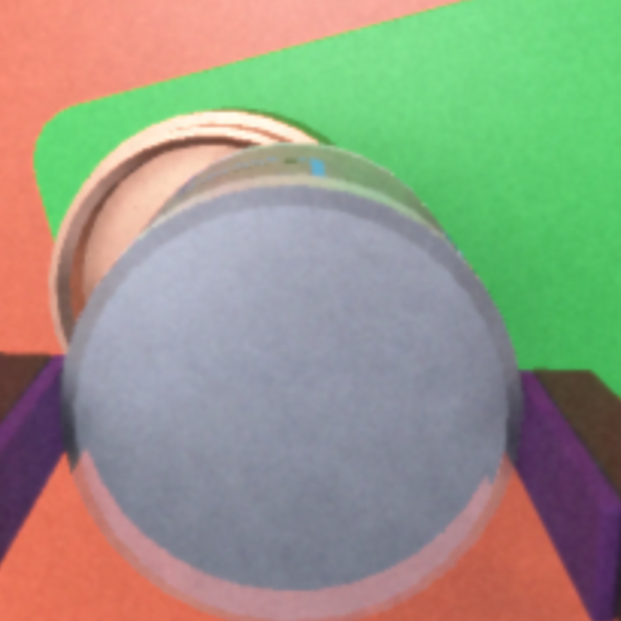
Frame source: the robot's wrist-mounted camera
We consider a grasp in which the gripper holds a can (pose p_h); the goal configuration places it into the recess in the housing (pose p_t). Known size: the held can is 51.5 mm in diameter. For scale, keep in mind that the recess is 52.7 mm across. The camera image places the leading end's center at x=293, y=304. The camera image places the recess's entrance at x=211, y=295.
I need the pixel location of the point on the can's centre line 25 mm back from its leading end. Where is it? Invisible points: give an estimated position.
x=292, y=342
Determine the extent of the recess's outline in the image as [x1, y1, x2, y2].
[68, 147, 359, 437]
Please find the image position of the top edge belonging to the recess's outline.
x=210, y=146
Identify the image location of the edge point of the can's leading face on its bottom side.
x=292, y=448
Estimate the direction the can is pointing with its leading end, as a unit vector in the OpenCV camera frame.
[0.03, -0.22, 0.98]
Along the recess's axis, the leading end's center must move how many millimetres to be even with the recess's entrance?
Can't tell exactly when looking along the axis: about 14 to 38 mm. A look from the side would settle it.
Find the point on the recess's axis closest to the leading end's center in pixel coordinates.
x=189, y=322
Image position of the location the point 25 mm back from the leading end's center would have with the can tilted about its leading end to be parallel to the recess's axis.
x=276, y=339
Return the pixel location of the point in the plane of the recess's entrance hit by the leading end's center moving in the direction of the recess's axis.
x=305, y=279
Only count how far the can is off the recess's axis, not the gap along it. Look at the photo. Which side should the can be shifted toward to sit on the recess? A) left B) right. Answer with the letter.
A
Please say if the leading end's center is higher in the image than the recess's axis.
yes
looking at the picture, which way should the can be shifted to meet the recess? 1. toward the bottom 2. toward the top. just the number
1
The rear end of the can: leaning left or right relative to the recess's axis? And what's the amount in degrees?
5° right
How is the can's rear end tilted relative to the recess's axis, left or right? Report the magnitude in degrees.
5° right
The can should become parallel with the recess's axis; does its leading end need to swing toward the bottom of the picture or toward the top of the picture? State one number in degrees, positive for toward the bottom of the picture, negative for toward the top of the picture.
1
